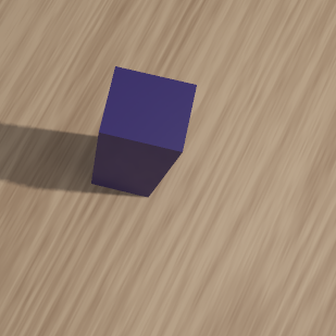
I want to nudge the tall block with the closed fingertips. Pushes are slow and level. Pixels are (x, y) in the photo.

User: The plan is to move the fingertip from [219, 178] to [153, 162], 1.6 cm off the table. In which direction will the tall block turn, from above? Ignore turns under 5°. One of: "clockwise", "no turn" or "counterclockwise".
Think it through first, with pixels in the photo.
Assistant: In the photo, it goes mostly left.
The center of mass is at [134, 143]. Projected to the push's height, it's at [129, 157].
The push's line passes through the center of mass.
Pushing left, through the center of mass, slides it with almost no turn.
Answer: no turn
